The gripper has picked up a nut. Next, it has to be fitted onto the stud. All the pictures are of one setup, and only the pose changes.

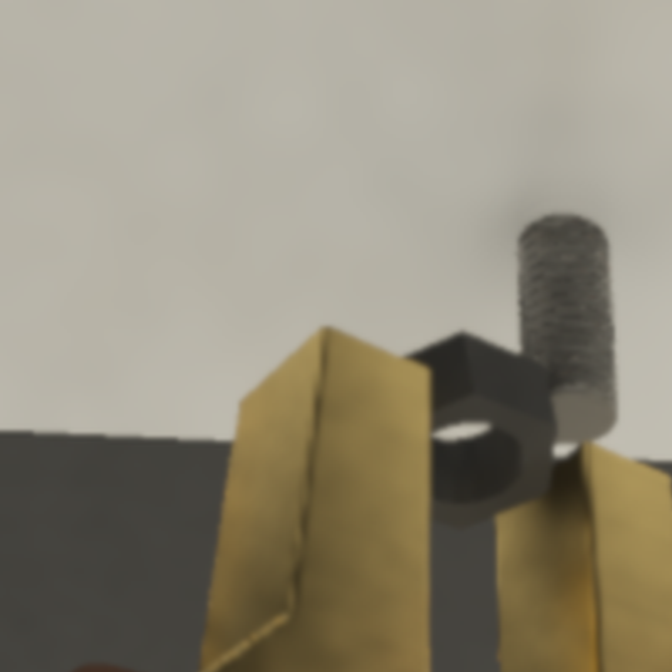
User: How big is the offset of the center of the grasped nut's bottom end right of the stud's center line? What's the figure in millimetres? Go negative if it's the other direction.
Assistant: -8.9

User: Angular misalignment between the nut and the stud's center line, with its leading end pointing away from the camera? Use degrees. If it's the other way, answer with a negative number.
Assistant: 8

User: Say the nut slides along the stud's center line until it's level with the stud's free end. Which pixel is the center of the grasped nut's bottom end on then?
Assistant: (455, 373)

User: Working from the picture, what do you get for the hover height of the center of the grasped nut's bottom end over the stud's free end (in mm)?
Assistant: 2.4

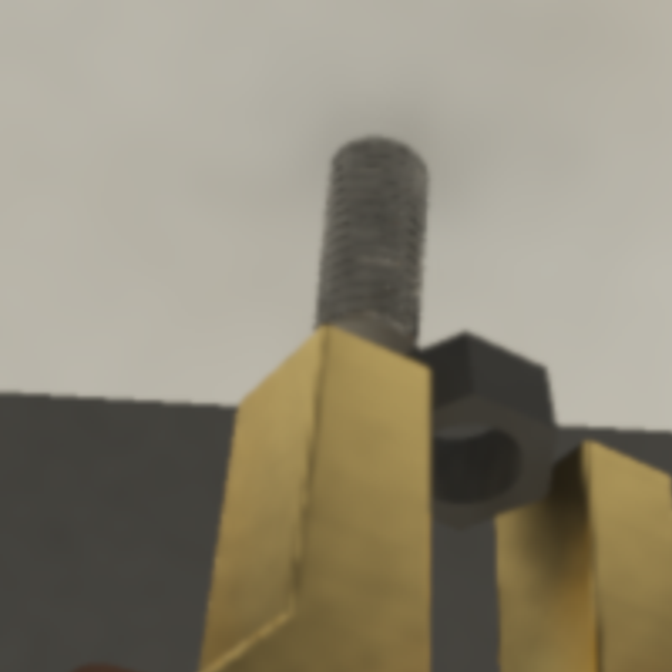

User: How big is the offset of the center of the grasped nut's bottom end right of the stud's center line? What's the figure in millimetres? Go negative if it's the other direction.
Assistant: 7.1

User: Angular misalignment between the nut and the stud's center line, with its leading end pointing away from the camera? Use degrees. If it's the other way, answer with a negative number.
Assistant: 8

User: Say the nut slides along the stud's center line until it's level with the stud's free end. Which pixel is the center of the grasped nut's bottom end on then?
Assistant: (459, 385)

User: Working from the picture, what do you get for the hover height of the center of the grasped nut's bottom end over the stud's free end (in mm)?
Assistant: 1.3
